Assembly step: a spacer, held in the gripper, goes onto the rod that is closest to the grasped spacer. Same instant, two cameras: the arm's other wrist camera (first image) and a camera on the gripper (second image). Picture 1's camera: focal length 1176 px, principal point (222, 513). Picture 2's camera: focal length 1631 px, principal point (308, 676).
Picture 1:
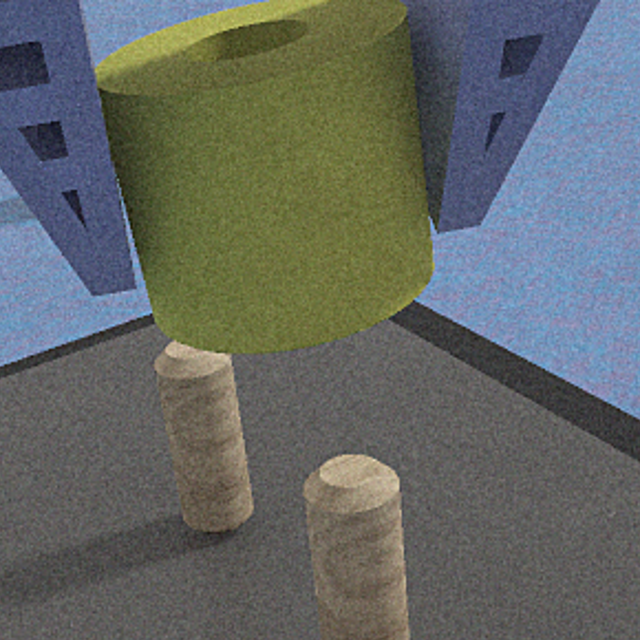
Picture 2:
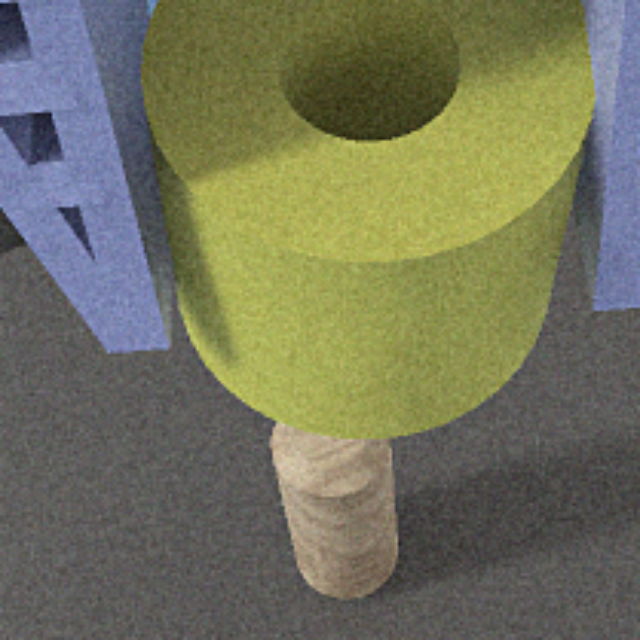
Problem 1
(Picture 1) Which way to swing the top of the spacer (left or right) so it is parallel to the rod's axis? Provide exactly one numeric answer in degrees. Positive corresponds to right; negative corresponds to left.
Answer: +4
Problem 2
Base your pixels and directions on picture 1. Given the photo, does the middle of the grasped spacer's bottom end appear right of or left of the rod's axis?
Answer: left
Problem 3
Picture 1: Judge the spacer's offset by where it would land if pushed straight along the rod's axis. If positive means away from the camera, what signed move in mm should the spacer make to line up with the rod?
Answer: +1.5 mm
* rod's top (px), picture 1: (349, 470)
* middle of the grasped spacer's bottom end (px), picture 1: (291, 286)
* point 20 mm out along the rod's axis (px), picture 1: (332, 291)
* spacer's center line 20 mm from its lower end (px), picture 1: (250, 64)
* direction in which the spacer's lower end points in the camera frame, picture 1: [0.20, 0.80, 0.56]
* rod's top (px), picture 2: (329, 431)
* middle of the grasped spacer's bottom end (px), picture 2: (363, 273)
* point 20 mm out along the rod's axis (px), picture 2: (310, 303)
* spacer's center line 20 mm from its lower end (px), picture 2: (368, 86)
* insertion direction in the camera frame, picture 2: [0.08, 0.31, 0.95]
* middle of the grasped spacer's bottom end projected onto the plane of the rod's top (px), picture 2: (375, 417)
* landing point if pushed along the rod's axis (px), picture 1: (314, 482)
